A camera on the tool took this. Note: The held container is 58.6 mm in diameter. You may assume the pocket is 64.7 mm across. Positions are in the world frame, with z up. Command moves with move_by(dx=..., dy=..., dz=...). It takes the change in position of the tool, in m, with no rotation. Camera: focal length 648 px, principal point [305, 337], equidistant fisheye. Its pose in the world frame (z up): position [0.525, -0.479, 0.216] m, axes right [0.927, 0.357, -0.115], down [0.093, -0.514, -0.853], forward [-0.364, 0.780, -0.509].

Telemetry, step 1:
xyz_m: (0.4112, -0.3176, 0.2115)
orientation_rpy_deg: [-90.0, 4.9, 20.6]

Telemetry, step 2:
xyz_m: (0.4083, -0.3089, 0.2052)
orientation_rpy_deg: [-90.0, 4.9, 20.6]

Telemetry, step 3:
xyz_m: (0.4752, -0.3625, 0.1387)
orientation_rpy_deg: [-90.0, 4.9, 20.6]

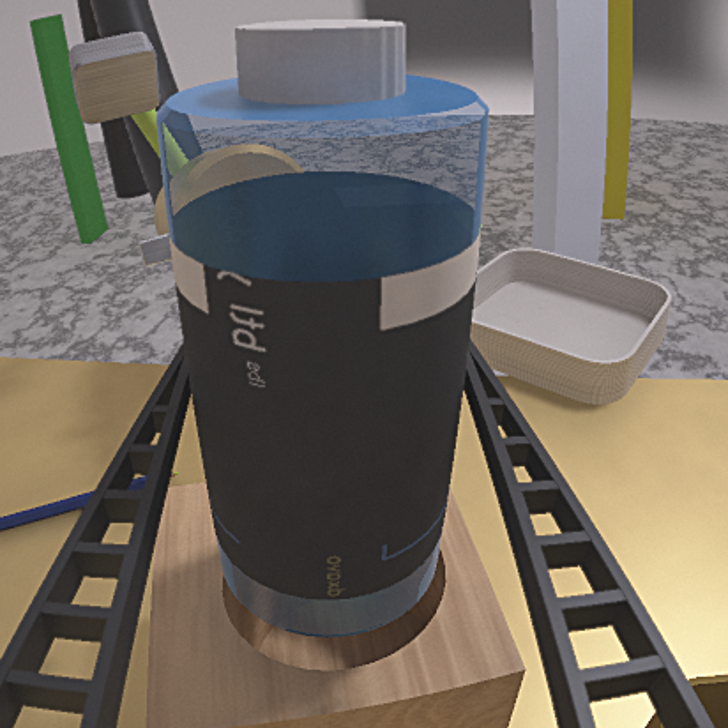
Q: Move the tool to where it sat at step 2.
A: move_by(dx=-0.0669, dy=0.0536, dz=0.0665)
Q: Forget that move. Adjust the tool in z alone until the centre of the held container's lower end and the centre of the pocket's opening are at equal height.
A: move_by(dx=0.0000, dy=0.0000, dz=-0.0128)
